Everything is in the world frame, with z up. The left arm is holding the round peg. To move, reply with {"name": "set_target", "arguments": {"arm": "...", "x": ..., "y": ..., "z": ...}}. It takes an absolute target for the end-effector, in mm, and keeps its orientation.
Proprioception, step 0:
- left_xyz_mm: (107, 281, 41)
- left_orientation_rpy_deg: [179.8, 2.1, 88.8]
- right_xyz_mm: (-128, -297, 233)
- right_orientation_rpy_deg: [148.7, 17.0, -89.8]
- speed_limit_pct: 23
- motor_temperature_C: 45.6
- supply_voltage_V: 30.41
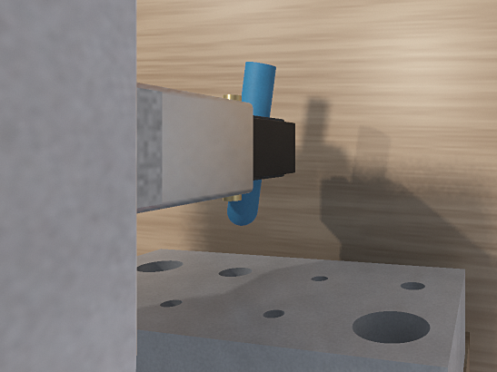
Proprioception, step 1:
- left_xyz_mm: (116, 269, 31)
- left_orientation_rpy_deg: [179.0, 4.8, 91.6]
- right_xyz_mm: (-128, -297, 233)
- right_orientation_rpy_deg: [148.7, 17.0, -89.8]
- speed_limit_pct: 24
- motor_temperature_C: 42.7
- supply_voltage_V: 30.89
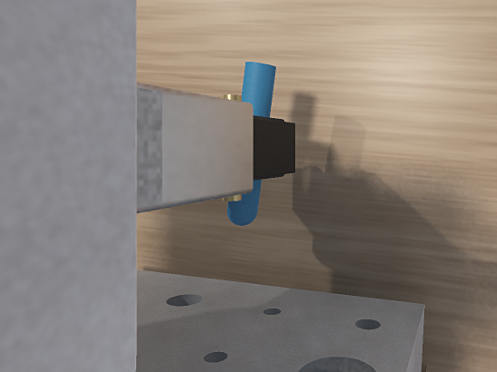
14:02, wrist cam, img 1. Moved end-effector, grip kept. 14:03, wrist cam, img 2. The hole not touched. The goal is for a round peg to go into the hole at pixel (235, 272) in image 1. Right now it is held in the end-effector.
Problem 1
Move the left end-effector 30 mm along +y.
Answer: {"name": "set_target", "arguments": {"arm": "left", "x": 116, "y": 299, "z": 31}}
